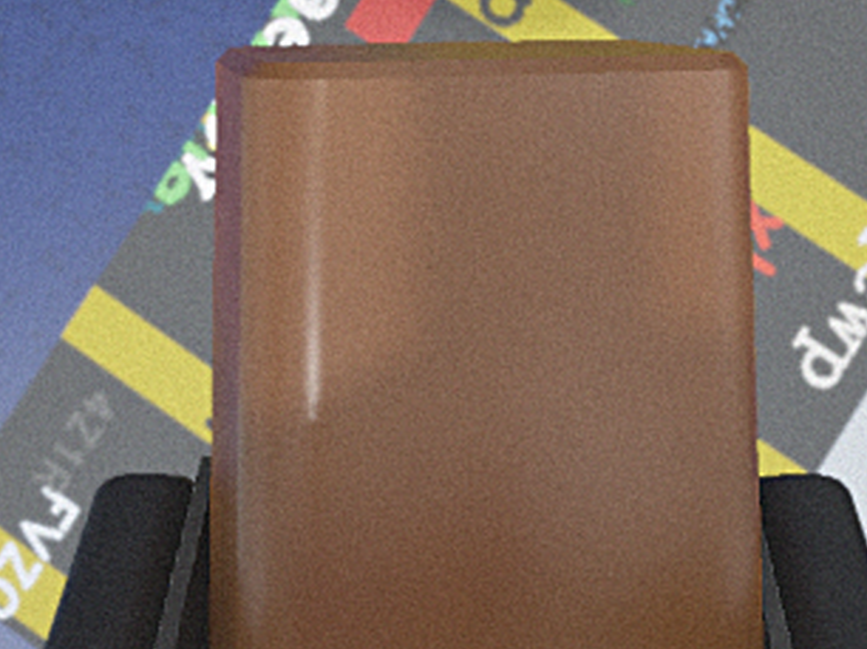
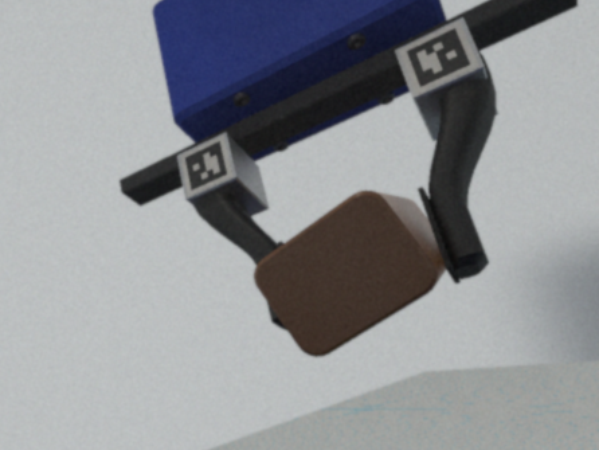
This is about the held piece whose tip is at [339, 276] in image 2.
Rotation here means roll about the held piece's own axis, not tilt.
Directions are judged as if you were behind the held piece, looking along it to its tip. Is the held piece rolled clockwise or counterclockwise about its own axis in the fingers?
Clockwise

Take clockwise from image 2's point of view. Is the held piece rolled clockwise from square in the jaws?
No

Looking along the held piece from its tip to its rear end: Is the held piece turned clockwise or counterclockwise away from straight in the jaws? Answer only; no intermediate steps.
Counterclockwise

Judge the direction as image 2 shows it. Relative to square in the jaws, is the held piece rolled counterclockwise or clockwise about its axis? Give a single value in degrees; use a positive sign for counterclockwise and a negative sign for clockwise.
15
